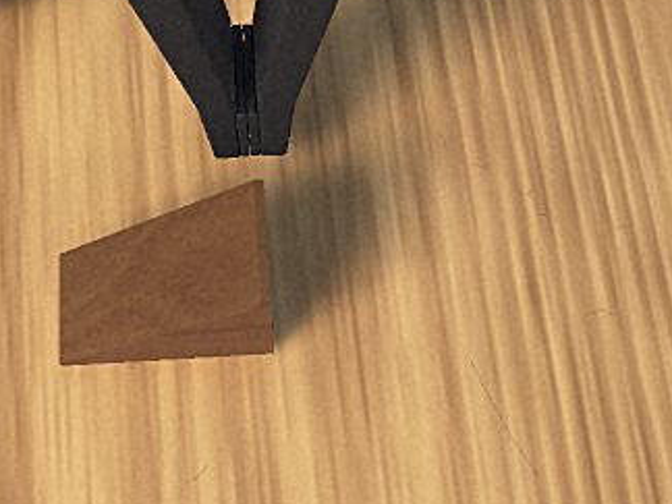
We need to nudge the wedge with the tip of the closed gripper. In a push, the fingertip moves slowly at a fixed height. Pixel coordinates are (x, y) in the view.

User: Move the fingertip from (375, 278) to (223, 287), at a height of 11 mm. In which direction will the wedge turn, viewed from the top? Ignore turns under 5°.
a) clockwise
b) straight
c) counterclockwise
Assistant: b
